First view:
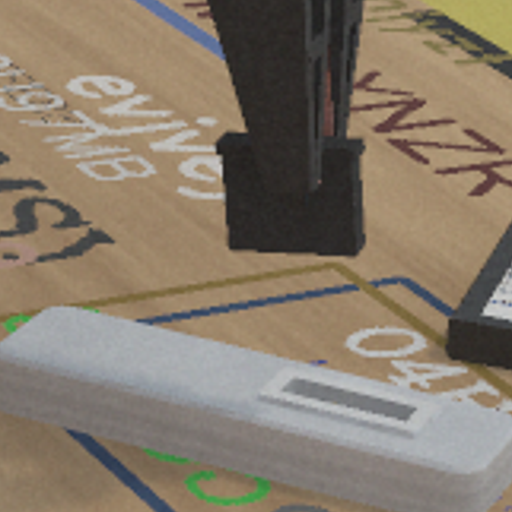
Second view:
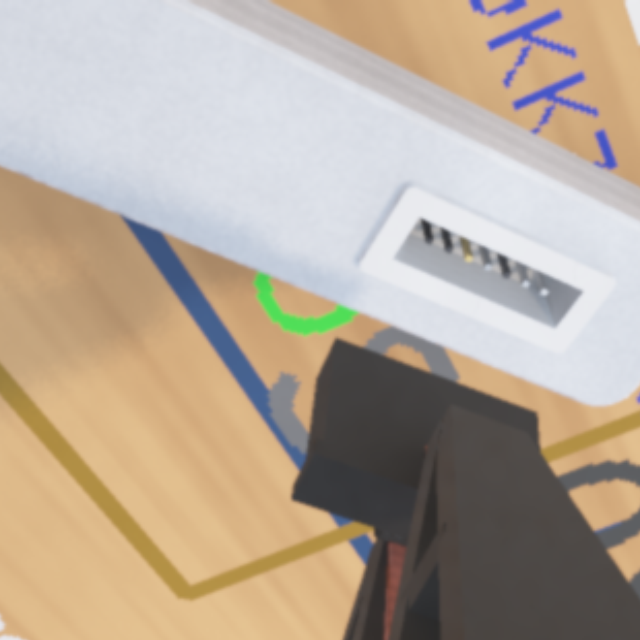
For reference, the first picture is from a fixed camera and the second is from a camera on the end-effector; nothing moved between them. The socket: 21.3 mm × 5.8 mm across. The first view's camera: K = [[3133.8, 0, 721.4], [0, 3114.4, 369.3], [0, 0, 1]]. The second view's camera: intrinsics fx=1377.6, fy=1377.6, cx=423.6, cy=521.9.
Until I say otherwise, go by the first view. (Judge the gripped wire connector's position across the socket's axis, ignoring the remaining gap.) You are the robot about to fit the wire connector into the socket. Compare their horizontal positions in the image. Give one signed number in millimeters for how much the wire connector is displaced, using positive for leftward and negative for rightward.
+10 mm
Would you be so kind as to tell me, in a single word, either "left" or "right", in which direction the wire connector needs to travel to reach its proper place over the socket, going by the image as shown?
right
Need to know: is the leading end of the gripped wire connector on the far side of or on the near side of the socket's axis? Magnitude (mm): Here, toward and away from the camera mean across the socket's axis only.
Far side, 2 mm
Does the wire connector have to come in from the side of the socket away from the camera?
Yes
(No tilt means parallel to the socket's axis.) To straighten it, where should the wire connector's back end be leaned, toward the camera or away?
It should be leaned toward the camera.
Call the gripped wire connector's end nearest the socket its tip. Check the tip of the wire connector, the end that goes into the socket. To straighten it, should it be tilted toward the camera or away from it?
Away from it
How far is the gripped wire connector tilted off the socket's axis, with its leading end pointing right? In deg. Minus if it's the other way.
+8
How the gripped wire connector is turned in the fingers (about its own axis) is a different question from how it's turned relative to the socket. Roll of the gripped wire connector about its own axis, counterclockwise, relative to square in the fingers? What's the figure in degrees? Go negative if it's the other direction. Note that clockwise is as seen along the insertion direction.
0
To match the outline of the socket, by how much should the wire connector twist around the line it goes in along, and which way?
Clockwise, 6°.
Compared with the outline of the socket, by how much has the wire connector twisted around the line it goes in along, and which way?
Anticlockwise, 6°.
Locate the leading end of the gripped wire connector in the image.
[297, 248]
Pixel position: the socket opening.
[349, 399]
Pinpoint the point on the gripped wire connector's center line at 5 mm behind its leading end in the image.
[295, 218]
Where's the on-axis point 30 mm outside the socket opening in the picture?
[365, 225]
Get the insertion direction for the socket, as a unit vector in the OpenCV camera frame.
[-0.13, 0.90, 0.41]
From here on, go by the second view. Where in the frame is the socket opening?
[490, 275]
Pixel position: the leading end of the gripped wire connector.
[428, 393]
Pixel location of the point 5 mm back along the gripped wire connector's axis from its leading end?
[427, 425]
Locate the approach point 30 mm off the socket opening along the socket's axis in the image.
[536, 459]
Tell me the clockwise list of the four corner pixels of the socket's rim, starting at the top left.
[419, 216], [584, 291], [555, 329], [392, 258]
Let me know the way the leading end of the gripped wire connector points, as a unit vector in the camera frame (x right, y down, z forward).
[0.02, -0.66, 0.75]
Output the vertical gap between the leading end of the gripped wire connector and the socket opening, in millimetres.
24 mm
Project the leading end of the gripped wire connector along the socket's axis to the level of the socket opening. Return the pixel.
[402, 250]
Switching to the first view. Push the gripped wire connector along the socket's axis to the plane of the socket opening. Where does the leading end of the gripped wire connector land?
[286, 387]
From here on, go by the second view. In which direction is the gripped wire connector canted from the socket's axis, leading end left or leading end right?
Right
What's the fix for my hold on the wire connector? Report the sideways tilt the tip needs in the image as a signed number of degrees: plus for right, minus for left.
-7°
